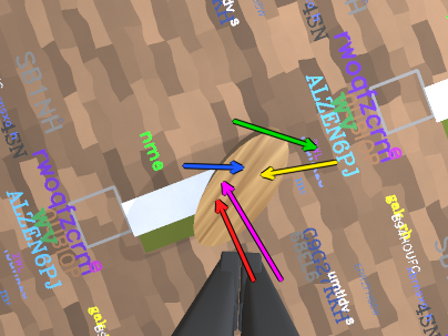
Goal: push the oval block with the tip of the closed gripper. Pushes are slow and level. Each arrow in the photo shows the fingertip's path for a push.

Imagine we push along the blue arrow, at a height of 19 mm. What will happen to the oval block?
It slides, and turns clockwise by about 25° (seen from above).
